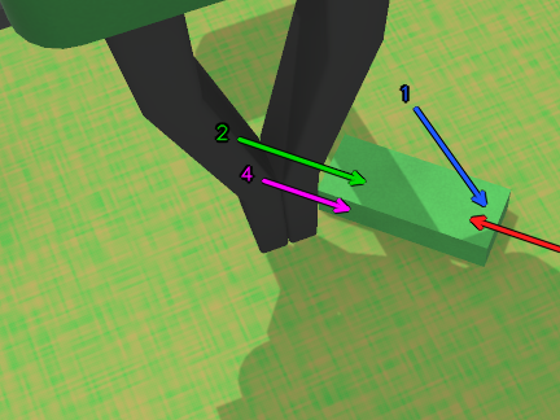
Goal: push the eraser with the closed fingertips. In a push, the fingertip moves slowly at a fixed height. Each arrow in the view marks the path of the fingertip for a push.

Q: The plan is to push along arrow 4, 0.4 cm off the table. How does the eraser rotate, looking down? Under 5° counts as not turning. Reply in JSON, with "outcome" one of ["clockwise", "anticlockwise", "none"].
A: {"outcome": "anticlockwise"}
